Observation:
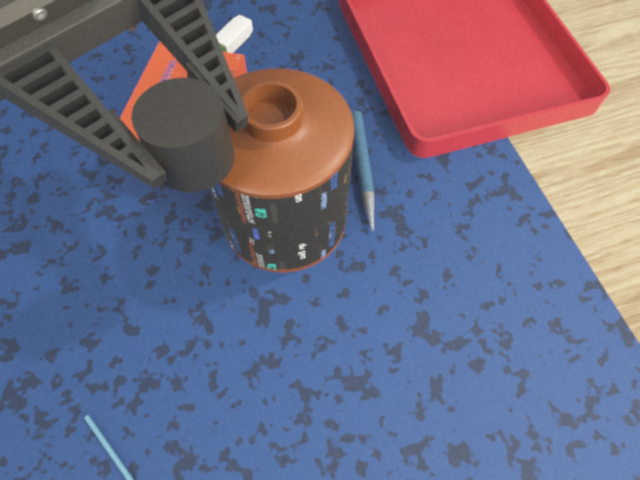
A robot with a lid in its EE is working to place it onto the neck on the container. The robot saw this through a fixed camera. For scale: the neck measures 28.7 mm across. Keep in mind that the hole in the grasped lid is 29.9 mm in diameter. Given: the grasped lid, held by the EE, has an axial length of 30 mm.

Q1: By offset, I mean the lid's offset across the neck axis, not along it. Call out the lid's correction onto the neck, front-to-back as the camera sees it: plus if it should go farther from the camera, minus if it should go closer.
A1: +22 mm
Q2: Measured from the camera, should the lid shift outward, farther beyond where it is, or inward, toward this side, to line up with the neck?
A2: Outward
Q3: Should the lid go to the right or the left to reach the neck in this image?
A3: The right
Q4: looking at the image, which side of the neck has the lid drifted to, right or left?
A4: left
